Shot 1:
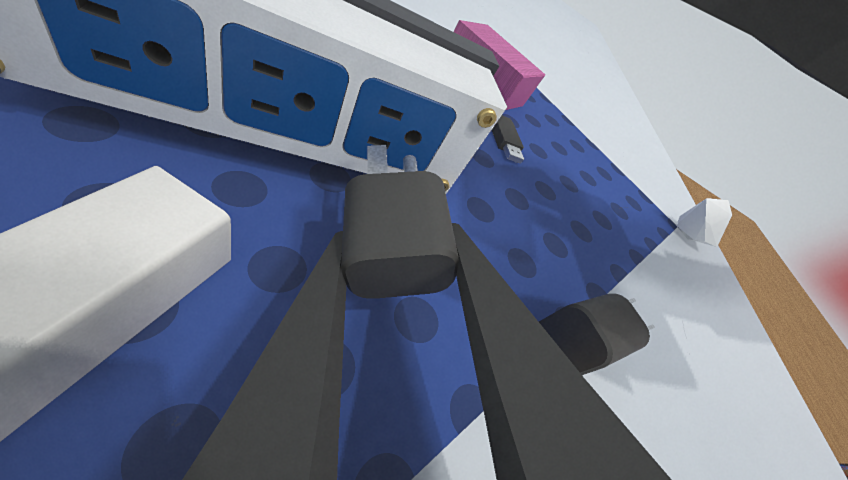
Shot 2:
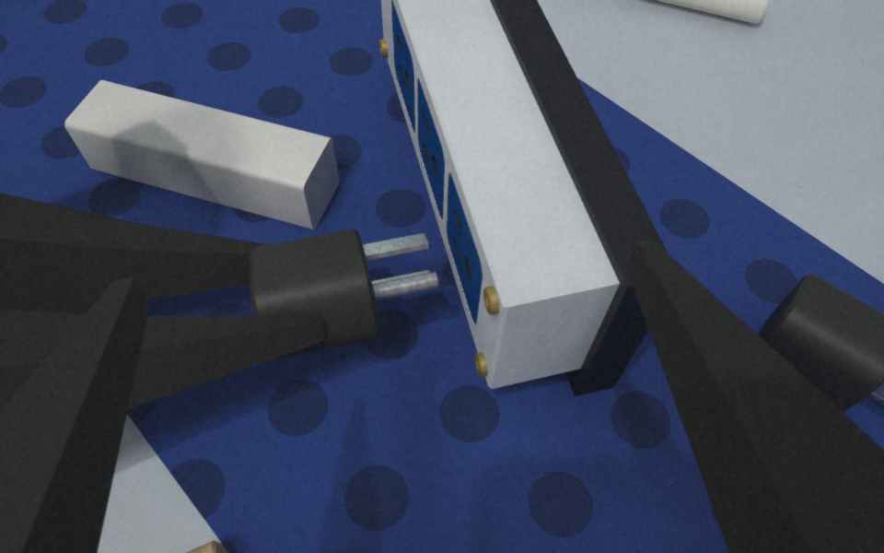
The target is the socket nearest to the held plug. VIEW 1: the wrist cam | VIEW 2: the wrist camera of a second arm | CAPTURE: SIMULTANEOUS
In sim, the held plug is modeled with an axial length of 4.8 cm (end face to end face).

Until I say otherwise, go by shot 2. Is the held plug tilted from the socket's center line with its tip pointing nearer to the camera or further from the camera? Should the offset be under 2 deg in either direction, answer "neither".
neither
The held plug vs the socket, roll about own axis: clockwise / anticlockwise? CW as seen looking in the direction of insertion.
Anticlockwise
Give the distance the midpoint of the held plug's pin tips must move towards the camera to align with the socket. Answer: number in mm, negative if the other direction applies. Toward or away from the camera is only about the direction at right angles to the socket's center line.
5
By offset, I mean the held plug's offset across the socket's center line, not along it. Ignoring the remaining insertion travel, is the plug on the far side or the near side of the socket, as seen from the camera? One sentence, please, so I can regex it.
It is on the far side.
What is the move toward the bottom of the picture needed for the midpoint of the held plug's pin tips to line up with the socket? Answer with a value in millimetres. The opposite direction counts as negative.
-3
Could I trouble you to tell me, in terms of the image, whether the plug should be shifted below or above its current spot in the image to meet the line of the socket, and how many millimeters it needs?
Above, 3 mm
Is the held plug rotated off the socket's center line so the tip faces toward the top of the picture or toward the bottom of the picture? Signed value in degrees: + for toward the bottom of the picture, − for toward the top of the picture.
0
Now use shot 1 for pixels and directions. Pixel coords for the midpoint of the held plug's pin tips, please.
(393, 160)
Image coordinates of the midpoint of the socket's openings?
(398, 133)
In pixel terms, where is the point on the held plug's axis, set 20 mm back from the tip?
(396, 201)
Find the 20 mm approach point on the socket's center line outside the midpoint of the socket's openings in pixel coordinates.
(401, 170)
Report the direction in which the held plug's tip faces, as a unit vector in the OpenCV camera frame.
[-0.11, -0.81, 0.58]
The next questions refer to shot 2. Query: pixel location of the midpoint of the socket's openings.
(462, 250)
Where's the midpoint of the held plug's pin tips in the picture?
(433, 268)
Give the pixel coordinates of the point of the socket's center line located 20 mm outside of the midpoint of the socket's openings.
(391, 264)
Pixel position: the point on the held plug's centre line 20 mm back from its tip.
(363, 282)
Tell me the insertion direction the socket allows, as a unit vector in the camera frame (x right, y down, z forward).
[0.97, -0.20, 0.15]
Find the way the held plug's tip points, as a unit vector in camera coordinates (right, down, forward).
[0.97, -0.20, 0.15]
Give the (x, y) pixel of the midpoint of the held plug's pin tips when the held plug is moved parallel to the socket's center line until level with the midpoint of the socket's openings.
(461, 262)
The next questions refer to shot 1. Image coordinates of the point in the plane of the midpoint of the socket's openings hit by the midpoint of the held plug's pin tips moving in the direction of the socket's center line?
(391, 146)
